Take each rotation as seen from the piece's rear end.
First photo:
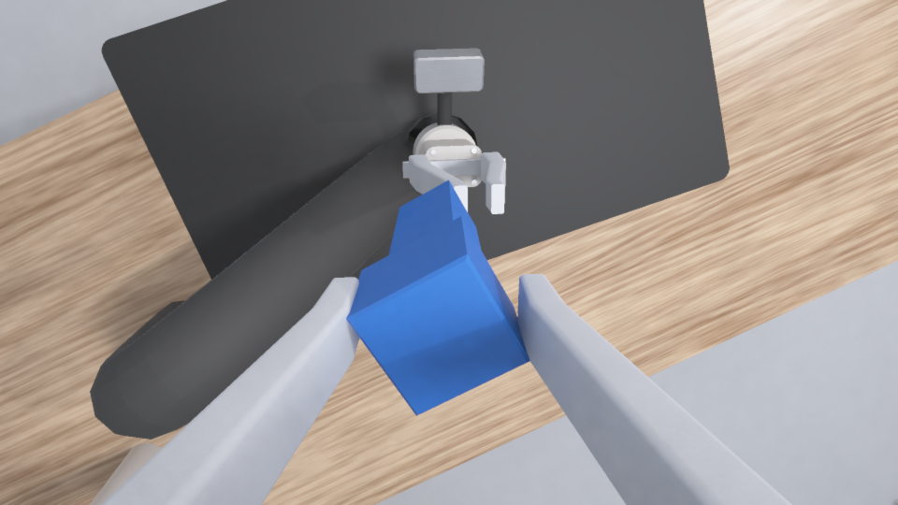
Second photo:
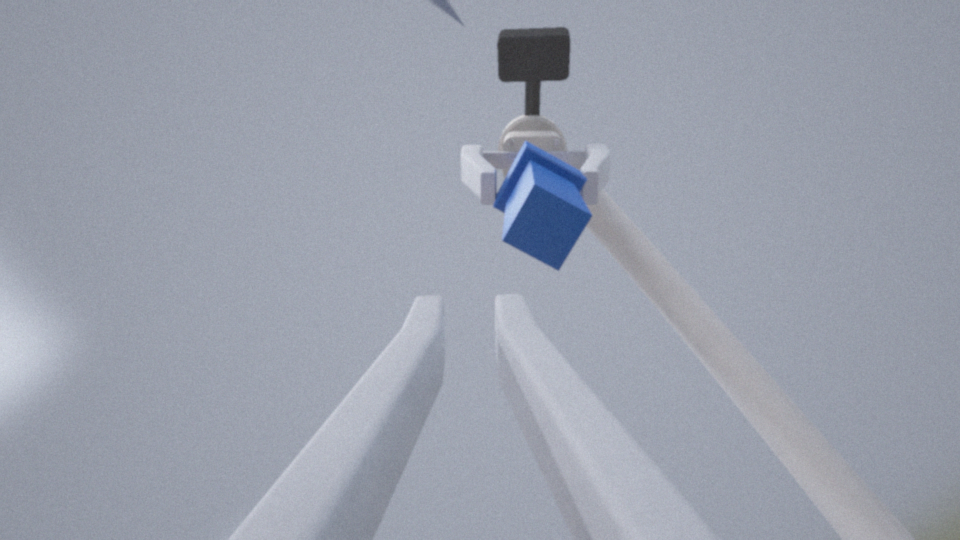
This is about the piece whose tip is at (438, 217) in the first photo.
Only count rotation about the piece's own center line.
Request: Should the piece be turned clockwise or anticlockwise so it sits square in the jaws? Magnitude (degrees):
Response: Clockwise, 29°
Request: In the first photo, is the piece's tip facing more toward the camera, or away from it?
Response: Away
